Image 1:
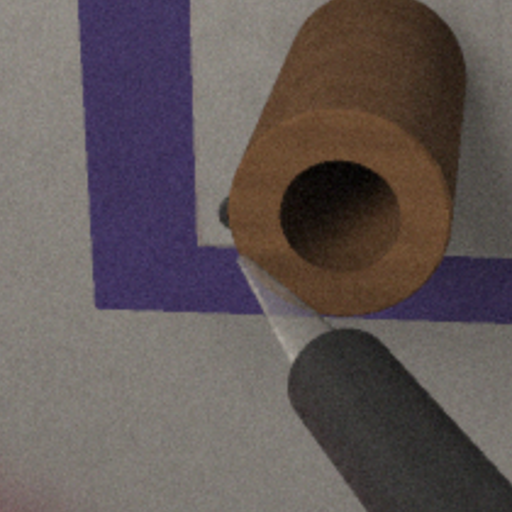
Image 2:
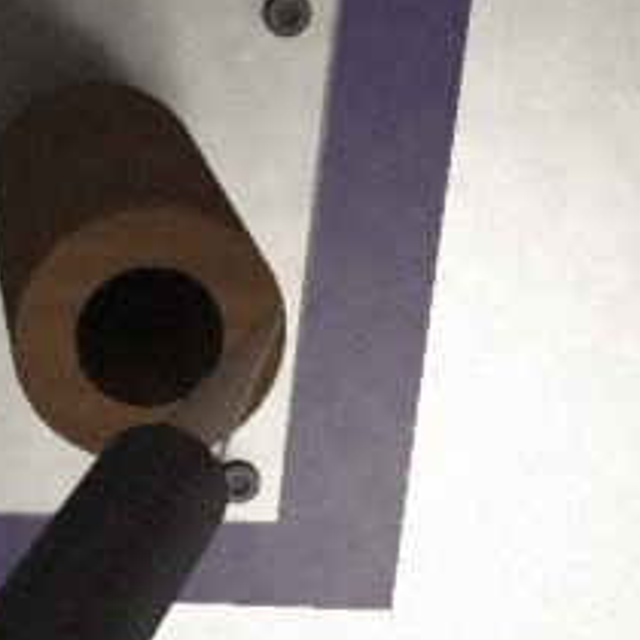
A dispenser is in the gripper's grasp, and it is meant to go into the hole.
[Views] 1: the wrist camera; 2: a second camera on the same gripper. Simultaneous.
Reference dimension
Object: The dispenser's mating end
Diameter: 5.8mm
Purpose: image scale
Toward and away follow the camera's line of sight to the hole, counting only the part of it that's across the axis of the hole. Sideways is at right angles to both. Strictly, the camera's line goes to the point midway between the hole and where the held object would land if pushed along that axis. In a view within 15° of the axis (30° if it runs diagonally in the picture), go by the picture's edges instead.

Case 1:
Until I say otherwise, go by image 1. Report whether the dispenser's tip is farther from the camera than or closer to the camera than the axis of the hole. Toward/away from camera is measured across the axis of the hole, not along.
Farther
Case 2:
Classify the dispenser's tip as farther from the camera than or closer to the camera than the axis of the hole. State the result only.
Farther
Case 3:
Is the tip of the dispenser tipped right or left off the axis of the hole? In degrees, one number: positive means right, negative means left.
-20
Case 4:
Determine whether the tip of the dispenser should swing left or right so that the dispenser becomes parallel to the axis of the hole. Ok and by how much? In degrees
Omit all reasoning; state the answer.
Right, 20 degrees
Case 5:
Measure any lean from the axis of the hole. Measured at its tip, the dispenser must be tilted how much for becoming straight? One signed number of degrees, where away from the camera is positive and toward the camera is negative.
-11°
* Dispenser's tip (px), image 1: (243, 260)
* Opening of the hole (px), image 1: (340, 217)
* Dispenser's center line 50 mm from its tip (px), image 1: (414, 470)
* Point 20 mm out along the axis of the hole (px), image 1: (318, 301)
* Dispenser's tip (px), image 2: (274, 318)
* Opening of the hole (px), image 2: (149, 337)
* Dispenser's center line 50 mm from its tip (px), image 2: (76, 614)
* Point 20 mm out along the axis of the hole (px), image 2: (183, 427)
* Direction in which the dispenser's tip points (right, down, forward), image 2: [0.38, -0.34, 0.86]
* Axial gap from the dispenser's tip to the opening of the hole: 3.9 mm
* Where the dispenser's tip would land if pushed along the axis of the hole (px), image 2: (265, 302)
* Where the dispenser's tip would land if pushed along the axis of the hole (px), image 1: (249, 244)
